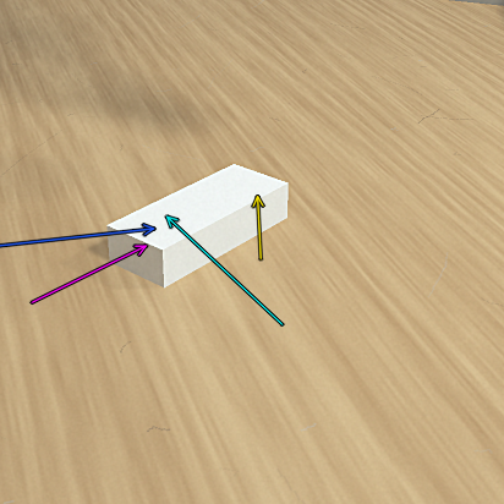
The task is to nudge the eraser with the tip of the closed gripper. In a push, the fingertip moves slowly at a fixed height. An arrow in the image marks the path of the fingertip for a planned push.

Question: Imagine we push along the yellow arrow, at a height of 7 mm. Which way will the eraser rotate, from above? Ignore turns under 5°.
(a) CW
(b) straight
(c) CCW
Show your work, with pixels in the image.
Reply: The push goes from (260, 259) to (257, 196).
In the image, it goes mostly up.
The center of mass is at (201, 221).
The push's line passes right of the center of mass.
Pushing up, right of the center of mass, turns it counterclockwise.
Answer: c
